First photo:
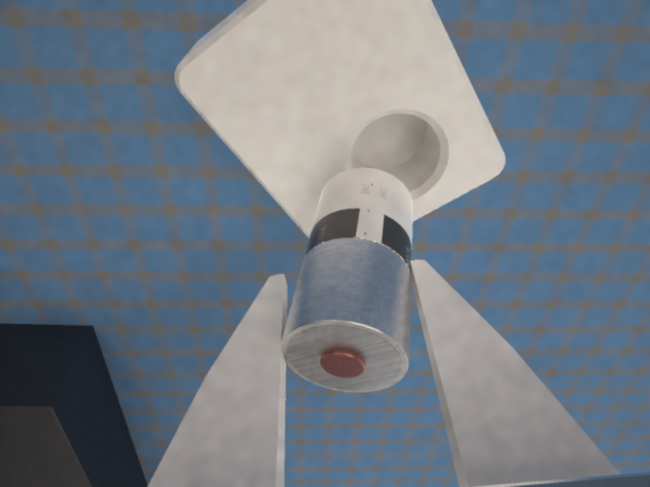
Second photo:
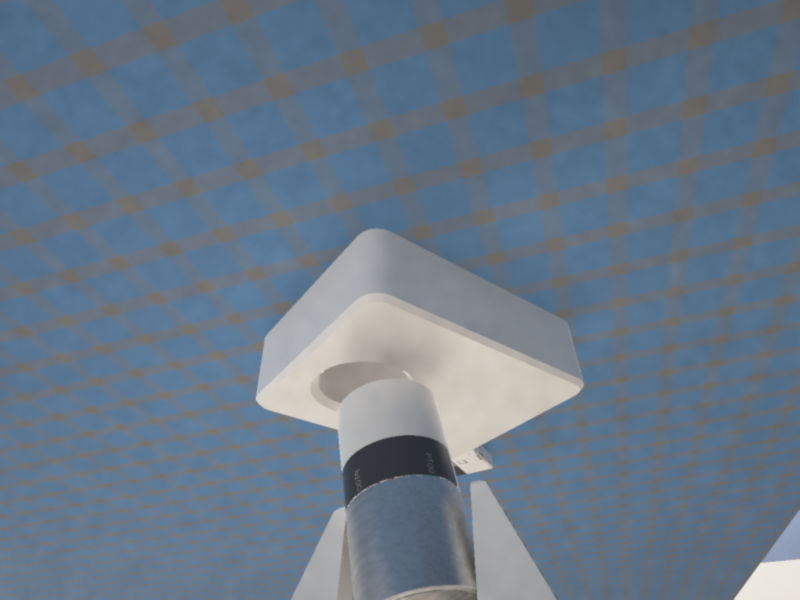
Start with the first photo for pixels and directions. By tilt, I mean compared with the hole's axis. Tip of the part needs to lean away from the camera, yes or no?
Yes
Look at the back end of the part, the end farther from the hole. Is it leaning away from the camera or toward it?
Away
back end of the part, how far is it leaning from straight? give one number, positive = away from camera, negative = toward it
+4°
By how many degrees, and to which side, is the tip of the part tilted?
12° to the right
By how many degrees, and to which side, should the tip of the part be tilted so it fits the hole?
12° to the left
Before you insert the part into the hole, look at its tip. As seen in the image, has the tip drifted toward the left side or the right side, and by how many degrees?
The right side, 12 degrees
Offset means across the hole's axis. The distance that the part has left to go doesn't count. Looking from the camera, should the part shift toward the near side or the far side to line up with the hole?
Near side
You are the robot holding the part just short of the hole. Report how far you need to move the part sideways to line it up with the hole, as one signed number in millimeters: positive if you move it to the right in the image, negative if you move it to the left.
+12 mm
